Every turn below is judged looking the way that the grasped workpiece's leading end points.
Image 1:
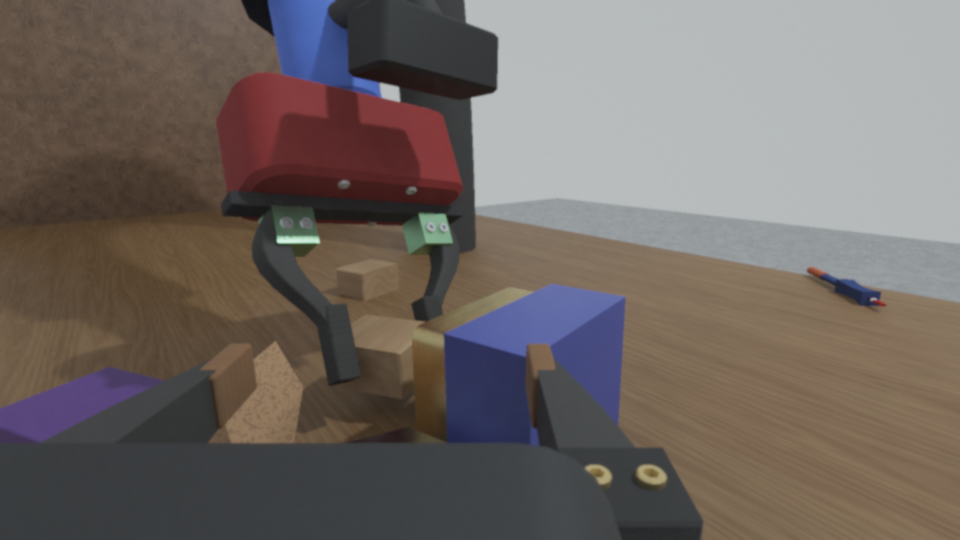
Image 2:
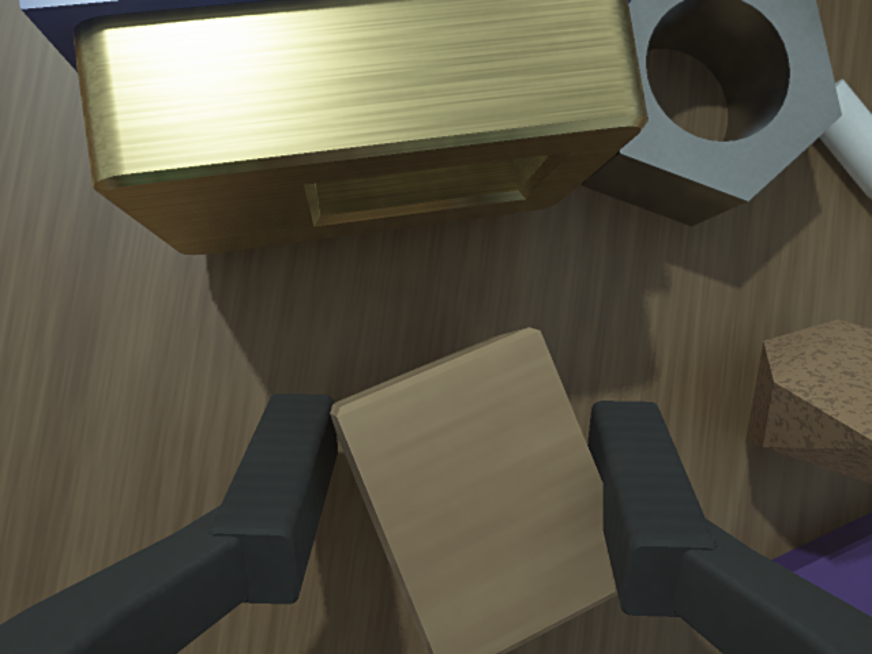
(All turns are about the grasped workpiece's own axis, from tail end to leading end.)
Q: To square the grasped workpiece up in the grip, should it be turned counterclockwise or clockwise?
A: Counterclockwise

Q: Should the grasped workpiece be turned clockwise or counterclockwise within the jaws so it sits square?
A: Counterclockwise
